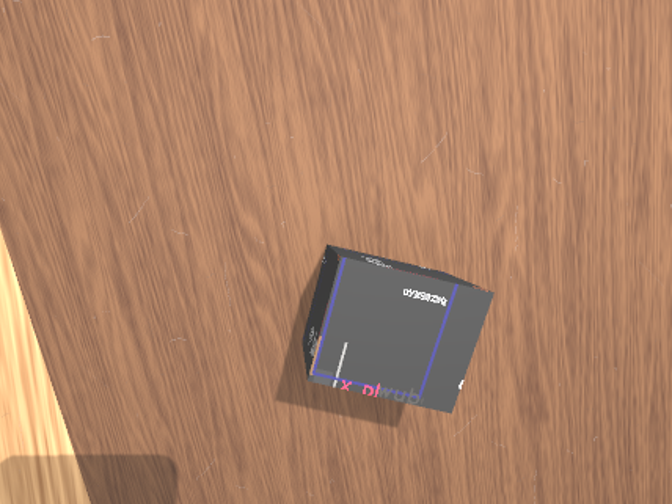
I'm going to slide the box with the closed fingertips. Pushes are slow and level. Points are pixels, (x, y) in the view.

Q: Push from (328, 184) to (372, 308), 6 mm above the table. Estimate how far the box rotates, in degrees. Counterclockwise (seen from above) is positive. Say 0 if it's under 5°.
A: 13
